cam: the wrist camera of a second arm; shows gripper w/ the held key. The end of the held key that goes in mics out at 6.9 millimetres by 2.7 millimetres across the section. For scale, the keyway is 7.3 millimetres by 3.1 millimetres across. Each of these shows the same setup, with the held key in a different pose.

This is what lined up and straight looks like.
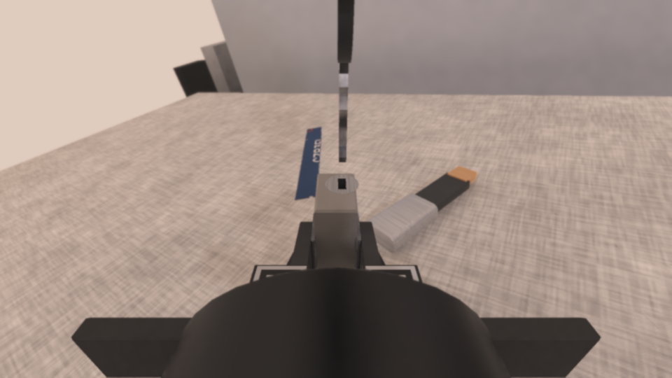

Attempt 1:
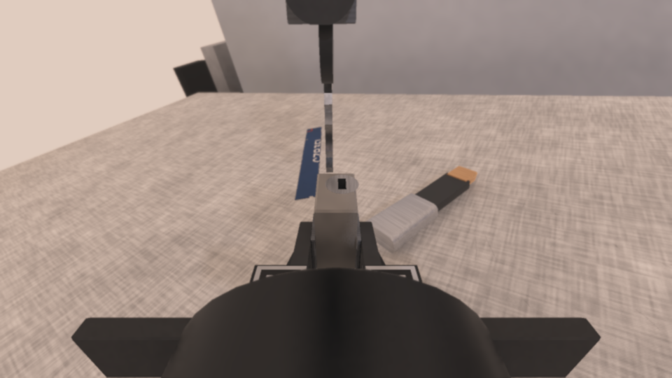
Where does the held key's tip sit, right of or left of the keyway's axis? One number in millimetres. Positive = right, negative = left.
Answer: -4.8
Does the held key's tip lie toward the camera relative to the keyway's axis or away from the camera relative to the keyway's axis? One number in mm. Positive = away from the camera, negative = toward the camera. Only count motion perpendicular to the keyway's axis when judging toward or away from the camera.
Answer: 5.8
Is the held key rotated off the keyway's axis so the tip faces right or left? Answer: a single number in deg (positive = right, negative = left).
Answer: 0
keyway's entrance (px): (342, 183)
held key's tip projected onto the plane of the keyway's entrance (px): (329, 175)
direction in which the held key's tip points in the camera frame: [0.01, 0.85, 0.53]
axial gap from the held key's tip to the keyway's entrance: 2.1 mm

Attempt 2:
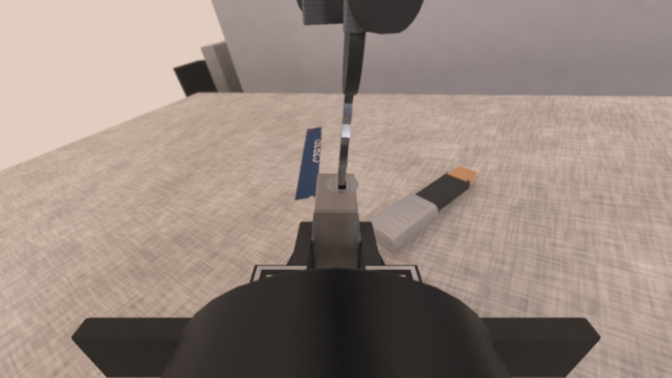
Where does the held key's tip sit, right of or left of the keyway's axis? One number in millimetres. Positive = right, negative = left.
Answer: -0.3
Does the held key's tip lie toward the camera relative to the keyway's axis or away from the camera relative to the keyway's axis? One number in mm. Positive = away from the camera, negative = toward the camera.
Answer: -2.5
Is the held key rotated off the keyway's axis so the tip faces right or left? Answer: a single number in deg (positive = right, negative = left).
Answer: -3
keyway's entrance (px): (342, 183)
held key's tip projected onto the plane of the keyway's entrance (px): (341, 187)
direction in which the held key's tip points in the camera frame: [-0.06, 0.82, 0.57]
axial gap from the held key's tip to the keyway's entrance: 1.9 mm

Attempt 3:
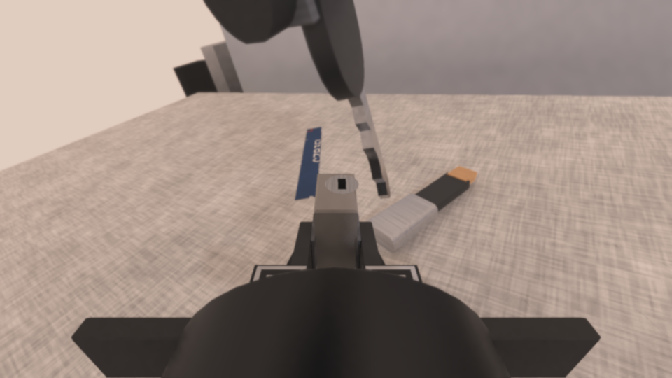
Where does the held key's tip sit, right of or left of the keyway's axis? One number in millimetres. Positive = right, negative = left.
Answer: 14.6
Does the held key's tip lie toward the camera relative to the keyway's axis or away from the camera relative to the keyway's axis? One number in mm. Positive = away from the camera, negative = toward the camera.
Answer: -21.8
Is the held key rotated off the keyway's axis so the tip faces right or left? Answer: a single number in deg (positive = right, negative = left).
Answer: 17
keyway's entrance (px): (342, 183)
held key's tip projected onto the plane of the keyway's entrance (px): (381, 225)
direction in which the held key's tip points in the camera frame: [0.31, 0.70, 0.65]
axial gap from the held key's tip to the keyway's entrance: 11.9 mm

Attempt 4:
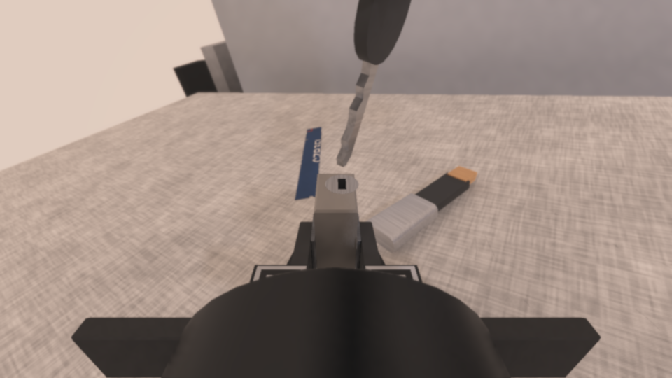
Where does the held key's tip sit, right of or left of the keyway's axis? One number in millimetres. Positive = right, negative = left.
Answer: -0.4
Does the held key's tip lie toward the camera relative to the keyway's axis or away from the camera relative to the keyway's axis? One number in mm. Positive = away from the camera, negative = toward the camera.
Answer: -4.6
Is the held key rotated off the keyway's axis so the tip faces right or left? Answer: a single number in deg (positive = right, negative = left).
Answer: -14
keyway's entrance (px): (342, 183)
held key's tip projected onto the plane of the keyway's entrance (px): (340, 190)
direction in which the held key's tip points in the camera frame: [-0.24, 0.82, 0.52]
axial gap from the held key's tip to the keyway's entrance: 11.3 mm

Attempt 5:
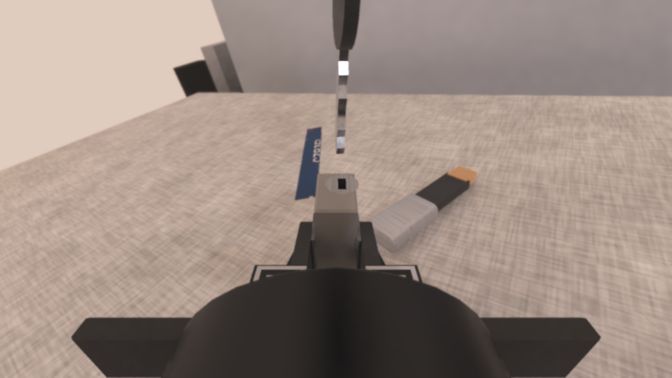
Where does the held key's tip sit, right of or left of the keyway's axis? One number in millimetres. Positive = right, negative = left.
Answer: -1.0
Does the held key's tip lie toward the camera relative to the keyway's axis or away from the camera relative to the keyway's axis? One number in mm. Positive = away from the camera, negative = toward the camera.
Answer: 0.8
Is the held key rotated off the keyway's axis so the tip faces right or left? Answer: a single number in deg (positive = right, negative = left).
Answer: -1
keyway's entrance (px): (342, 183)
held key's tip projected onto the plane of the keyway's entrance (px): (339, 182)
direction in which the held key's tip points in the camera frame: [-0.02, 0.83, 0.56]
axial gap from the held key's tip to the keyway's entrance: 13.2 mm

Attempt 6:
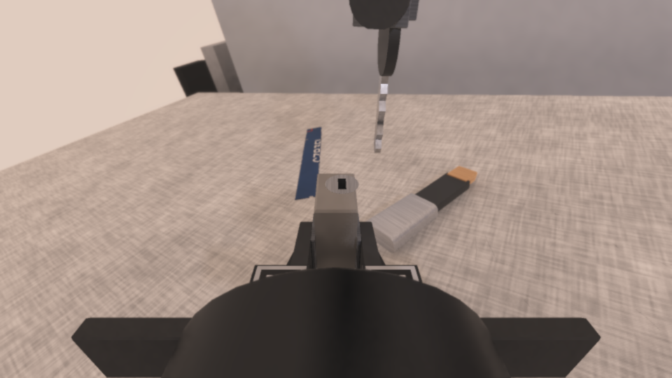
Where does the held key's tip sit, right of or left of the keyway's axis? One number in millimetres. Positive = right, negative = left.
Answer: 13.8
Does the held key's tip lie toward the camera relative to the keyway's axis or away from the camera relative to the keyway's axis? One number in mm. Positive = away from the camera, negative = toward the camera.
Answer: 27.3
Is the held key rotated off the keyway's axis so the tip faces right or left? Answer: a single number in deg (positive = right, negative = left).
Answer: 0
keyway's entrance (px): (342, 183)
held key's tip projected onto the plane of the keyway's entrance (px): (377, 151)
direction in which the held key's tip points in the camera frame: [0.00, 0.81, 0.58]
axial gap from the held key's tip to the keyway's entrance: 0.1 mm

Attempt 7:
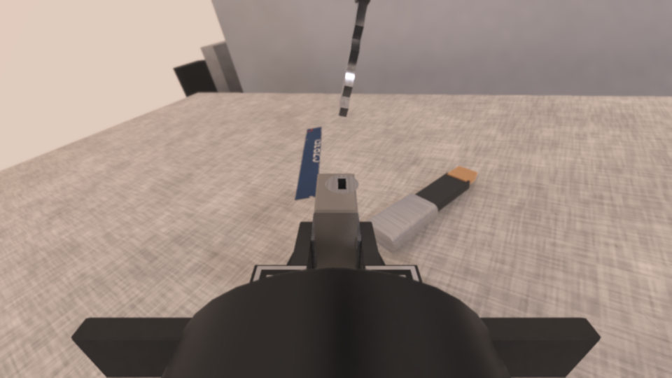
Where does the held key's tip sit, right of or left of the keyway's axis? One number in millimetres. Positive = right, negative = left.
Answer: -0.3
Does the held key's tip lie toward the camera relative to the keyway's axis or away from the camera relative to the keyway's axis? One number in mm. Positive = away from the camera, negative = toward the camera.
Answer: 4.1
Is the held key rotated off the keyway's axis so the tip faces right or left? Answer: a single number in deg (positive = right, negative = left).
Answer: -10
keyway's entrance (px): (342, 183)
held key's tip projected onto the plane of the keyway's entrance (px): (341, 178)
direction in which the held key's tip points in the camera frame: [-0.17, 0.91, 0.37]
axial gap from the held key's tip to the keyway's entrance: 25.5 mm
